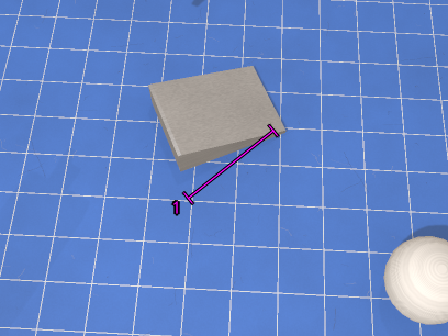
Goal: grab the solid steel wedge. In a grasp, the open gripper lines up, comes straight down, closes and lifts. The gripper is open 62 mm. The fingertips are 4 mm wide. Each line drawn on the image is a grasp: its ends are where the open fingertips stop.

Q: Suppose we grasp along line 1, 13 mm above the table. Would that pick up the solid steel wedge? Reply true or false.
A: false
